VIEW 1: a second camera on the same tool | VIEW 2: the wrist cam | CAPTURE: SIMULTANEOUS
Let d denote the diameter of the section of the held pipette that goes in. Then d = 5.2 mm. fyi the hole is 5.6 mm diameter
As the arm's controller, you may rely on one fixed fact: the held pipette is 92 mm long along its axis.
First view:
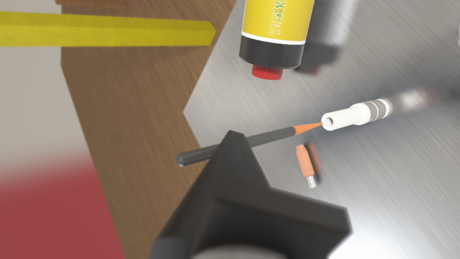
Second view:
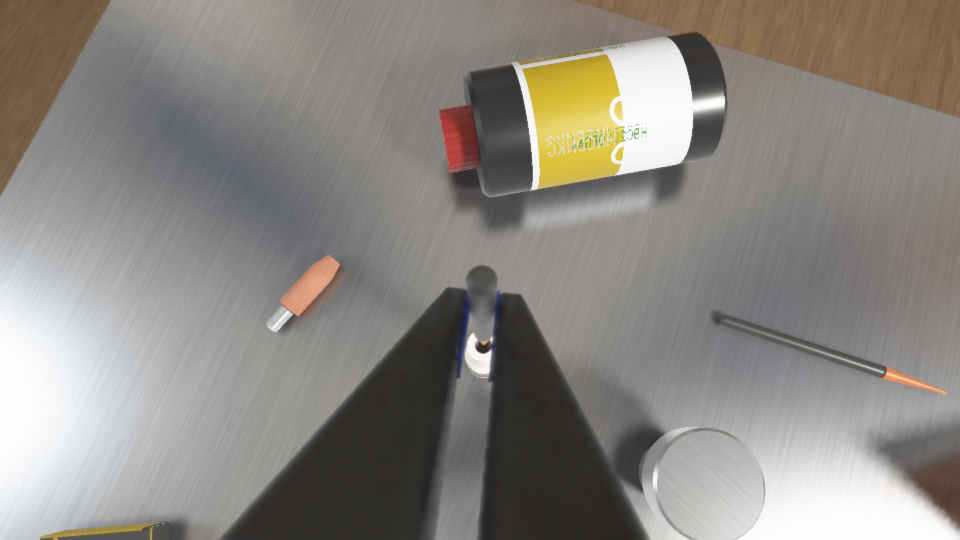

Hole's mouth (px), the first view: (329, 121)
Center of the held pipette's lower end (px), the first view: (322, 123)
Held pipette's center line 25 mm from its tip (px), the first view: (293, 130)
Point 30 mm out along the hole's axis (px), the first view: (294, 130)
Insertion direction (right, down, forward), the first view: [0.79, -0.17, 0.59]
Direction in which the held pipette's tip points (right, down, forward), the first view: [0.79, -0.17, 0.59]
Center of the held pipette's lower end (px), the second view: (483, 343)
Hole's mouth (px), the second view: (483, 345)
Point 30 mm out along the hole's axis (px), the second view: (482, 332)
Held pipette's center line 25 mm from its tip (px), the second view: (483, 332)
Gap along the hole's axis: 0.6 cm
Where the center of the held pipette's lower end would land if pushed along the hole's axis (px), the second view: (483, 345)
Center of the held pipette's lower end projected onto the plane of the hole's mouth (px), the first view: (329, 121)
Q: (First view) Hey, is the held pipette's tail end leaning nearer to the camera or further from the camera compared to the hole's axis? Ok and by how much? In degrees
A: 0.0°
